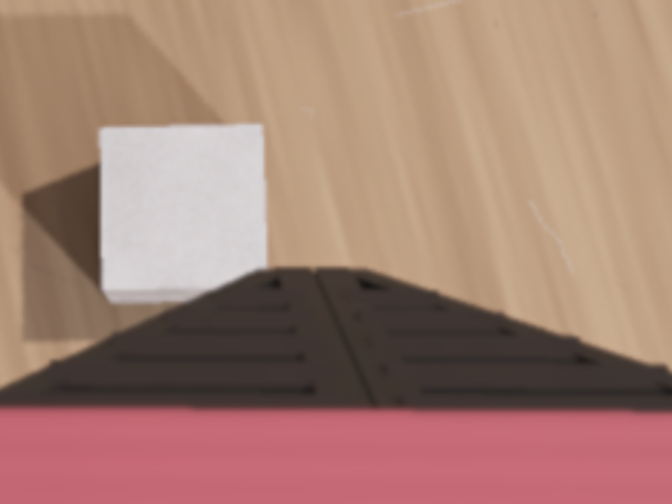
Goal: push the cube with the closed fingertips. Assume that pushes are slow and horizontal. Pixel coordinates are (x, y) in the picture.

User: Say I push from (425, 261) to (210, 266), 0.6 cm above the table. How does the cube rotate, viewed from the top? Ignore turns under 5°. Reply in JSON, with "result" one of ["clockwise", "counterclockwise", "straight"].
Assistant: {"result": "clockwise"}
